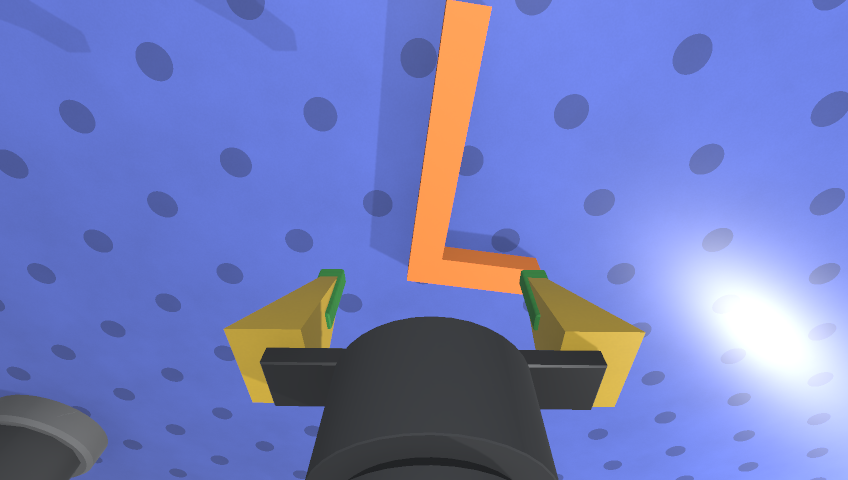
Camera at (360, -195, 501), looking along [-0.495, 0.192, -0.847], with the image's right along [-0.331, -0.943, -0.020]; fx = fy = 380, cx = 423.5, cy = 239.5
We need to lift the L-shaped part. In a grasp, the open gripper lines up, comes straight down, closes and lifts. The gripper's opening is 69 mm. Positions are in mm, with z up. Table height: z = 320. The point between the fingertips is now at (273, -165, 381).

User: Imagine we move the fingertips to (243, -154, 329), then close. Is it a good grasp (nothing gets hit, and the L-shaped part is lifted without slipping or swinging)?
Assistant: No

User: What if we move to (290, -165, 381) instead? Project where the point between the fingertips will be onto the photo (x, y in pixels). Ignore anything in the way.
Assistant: (417, 241)

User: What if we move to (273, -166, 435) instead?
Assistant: (434, 392)

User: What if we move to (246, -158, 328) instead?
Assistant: (435, 257)

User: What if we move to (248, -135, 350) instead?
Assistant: (392, 290)

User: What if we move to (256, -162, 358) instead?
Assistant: (436, 274)

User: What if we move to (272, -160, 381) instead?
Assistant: (419, 281)

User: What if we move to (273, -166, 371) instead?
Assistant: (433, 261)
